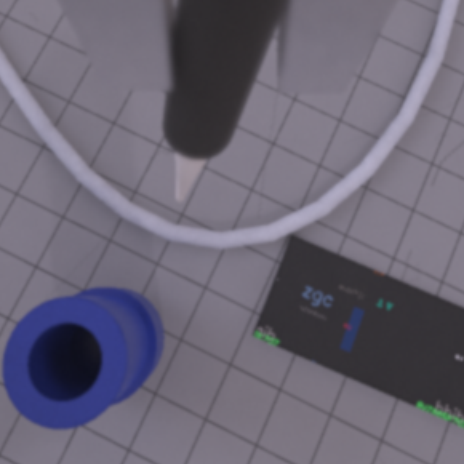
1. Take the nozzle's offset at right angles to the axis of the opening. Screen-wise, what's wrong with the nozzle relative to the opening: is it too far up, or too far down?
It's too far up on the screen.
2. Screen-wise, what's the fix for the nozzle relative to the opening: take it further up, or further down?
Take it further down on the screen.
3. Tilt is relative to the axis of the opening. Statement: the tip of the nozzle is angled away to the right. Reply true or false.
false
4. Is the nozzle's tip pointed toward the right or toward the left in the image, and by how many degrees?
Toward the left, 5.8°
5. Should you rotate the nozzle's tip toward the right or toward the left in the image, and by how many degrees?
Toward the right, 5.8°
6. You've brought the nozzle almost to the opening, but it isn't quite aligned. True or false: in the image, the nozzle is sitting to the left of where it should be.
False
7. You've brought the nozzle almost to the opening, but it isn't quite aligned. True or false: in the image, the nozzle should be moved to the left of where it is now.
True
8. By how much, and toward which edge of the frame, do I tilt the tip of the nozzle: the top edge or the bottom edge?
6.3° toward the top edge
